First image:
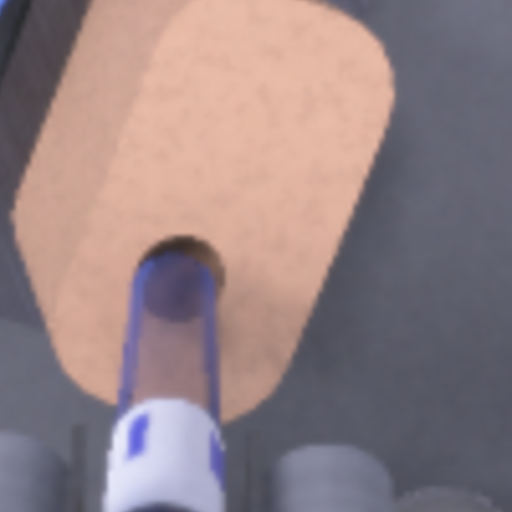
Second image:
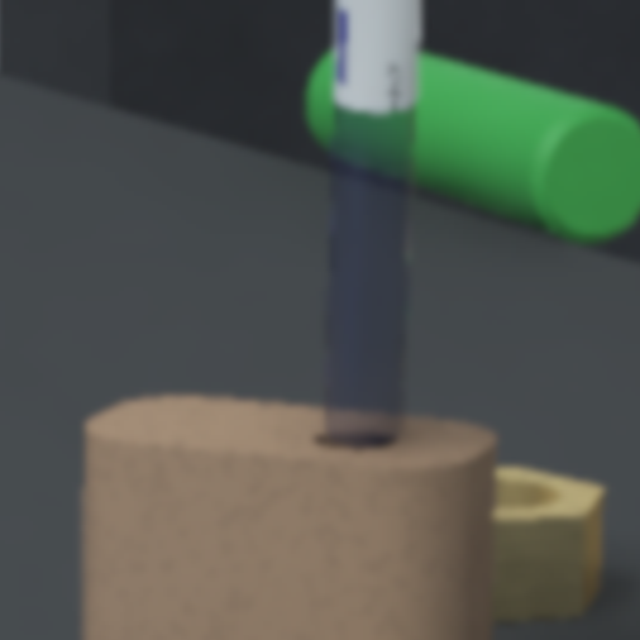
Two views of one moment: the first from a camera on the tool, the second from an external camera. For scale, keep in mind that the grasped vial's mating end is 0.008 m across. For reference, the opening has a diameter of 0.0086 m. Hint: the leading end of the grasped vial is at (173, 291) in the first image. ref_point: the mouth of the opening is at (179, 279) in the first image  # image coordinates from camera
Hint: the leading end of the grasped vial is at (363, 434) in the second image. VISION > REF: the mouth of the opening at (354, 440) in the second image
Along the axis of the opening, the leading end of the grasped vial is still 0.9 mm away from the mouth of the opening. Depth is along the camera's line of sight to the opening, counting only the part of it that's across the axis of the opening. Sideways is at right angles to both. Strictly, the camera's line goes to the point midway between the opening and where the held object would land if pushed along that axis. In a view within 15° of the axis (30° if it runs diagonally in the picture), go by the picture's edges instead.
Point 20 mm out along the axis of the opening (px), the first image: (224, 354)
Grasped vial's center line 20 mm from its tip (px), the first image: (170, 369)
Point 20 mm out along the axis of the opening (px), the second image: (358, 248)
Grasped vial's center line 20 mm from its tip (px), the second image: (369, 251)
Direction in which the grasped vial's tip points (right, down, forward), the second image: [-0.03, 0.91, 0.41]
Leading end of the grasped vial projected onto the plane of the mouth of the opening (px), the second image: (362, 442)
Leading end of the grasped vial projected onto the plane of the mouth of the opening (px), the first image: (172, 288)
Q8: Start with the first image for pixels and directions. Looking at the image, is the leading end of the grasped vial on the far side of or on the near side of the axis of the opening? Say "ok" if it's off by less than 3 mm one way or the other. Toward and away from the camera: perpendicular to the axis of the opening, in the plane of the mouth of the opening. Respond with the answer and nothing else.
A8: ok
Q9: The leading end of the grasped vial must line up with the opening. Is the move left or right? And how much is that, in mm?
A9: 1.0 mm right
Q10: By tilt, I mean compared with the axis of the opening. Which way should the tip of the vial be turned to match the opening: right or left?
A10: Left
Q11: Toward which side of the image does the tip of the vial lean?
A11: Right
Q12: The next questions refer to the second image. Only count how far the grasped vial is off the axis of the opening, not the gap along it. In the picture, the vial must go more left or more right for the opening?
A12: More left
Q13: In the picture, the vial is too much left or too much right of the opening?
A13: Too much right
